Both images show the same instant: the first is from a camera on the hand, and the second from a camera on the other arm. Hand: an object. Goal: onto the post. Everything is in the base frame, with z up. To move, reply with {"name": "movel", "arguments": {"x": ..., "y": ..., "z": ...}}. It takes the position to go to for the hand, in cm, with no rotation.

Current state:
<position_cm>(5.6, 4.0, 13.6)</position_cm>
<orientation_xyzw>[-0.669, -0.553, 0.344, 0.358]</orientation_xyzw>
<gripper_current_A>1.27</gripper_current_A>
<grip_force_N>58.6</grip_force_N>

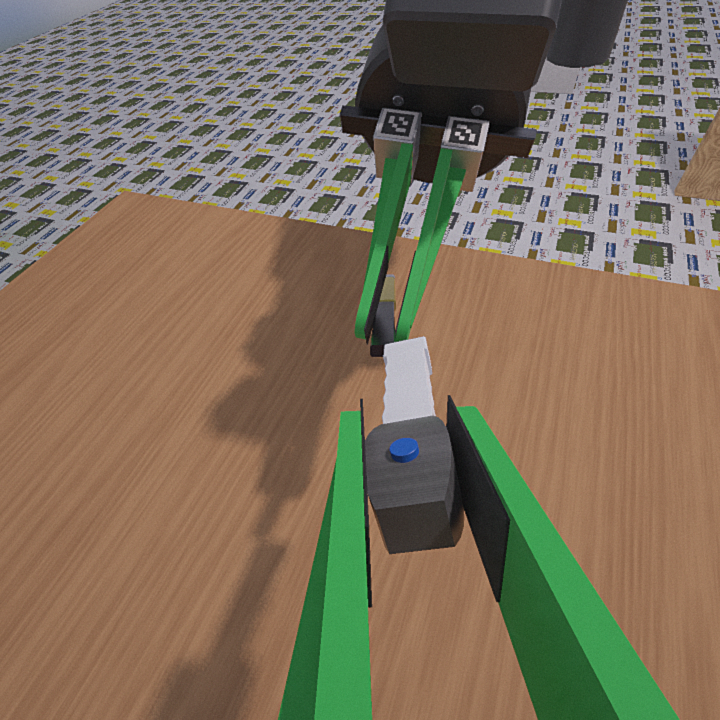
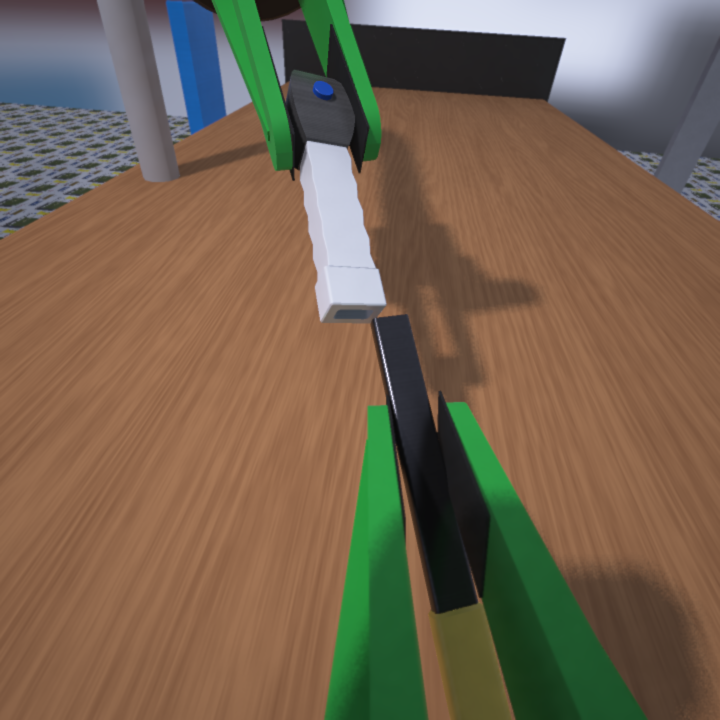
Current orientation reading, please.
[-0.669, -0.553, 0.344, 0.358]
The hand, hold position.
{"name": "movel", "arguments": {"x": 5.6, "y": 4.0, "z": 13.6}}
